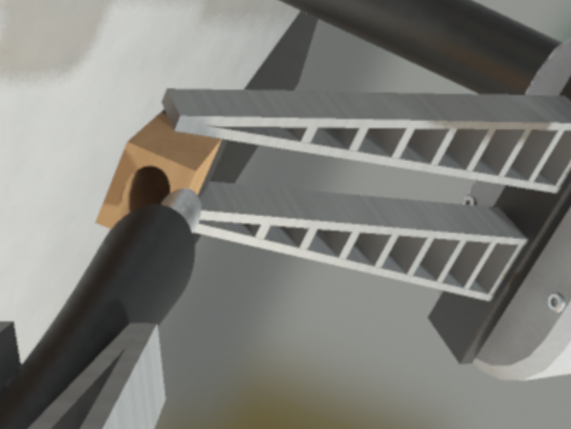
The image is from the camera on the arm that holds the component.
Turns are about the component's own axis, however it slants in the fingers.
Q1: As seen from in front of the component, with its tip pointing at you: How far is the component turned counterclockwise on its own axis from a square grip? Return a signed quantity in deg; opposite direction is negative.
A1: 29
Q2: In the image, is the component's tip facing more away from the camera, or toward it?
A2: Away
